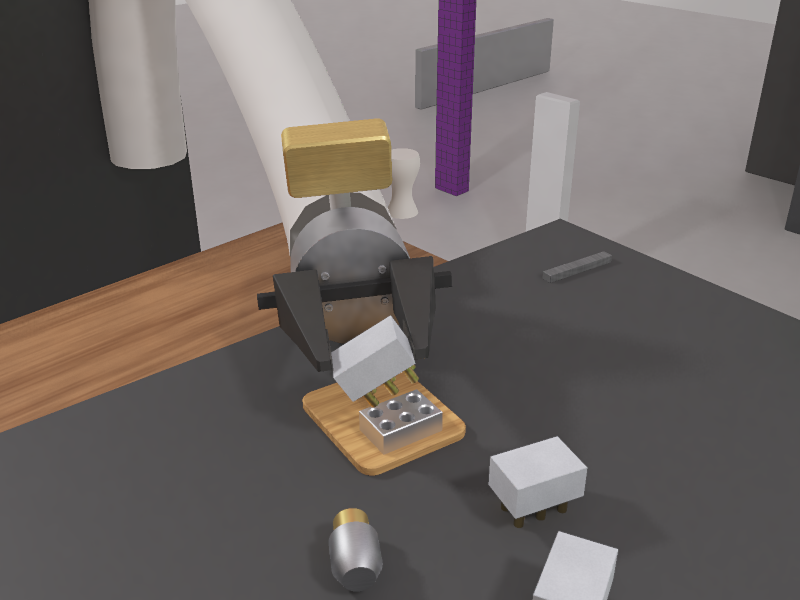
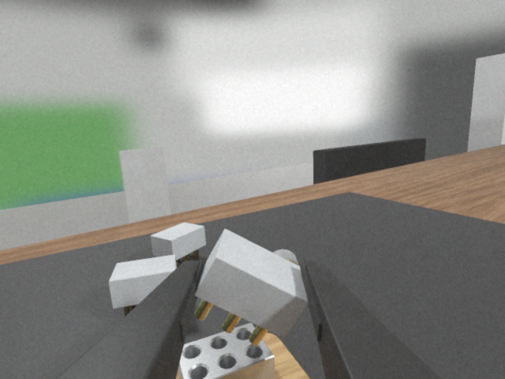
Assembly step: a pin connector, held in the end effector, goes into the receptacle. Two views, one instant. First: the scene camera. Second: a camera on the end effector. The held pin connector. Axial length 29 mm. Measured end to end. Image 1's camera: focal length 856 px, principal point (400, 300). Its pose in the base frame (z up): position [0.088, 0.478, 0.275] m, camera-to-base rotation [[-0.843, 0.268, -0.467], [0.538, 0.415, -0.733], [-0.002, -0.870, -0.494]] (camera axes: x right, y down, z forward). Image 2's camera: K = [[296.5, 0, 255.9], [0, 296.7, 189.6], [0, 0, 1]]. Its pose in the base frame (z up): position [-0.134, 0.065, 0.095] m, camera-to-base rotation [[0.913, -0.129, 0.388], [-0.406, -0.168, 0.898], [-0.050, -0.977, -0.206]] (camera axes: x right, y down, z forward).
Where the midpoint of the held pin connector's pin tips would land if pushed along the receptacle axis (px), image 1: (393, 411)
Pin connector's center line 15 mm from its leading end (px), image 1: (377, 365)
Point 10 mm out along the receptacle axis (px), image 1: (400, 395)
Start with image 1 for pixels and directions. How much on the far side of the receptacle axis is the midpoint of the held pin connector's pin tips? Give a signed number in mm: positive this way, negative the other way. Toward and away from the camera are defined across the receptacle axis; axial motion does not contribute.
-0.1
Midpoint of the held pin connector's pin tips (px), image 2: (228, 317)
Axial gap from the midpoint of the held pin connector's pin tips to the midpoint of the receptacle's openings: 16.1 mm
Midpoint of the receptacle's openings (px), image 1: (400, 411)
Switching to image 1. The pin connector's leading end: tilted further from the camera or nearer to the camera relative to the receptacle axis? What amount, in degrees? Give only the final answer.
1° further
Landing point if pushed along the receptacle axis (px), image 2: (231, 351)
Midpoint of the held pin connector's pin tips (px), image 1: (393, 386)
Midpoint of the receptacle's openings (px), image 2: (223, 351)
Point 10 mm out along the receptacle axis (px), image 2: (221, 330)
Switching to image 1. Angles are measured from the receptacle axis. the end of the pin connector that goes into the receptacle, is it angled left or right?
right
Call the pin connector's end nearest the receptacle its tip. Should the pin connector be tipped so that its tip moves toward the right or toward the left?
Its tip should move toward the left.
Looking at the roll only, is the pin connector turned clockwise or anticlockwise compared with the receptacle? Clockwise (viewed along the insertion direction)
Clockwise
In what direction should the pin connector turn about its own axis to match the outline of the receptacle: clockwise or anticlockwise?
Anticlockwise
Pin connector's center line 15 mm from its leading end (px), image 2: (246, 290)
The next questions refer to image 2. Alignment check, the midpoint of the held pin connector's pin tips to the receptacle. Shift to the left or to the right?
Left
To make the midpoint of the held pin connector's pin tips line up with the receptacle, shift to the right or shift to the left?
Left
